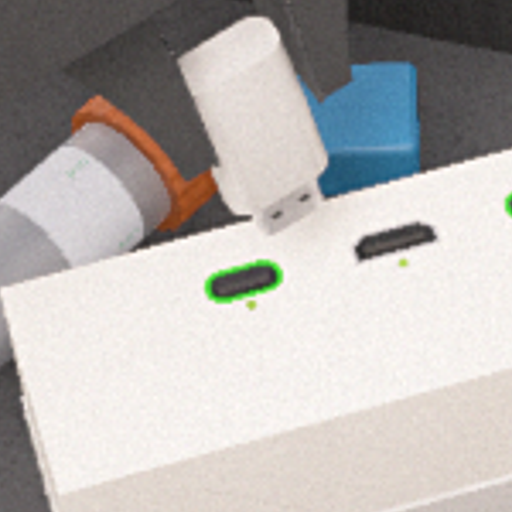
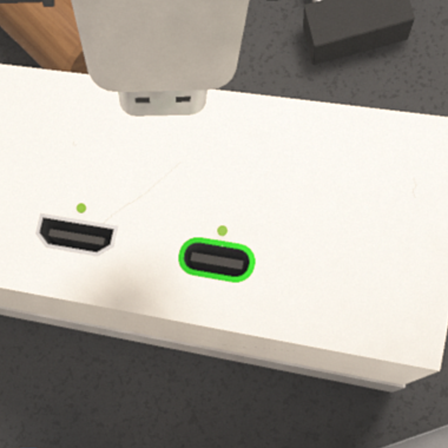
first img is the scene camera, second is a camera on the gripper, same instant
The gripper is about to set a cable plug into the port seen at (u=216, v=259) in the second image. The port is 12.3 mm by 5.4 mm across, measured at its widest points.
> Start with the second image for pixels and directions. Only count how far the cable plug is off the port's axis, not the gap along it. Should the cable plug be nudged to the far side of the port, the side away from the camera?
No
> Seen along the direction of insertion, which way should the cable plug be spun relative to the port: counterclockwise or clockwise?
It should be spun clockwise.
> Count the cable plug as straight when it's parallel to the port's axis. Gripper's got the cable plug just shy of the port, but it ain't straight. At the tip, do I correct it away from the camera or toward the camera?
Toward
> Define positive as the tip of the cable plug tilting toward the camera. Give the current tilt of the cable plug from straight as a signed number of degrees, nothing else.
-4
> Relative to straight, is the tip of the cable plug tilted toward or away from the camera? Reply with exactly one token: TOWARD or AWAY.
AWAY
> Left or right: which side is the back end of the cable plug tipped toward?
Right
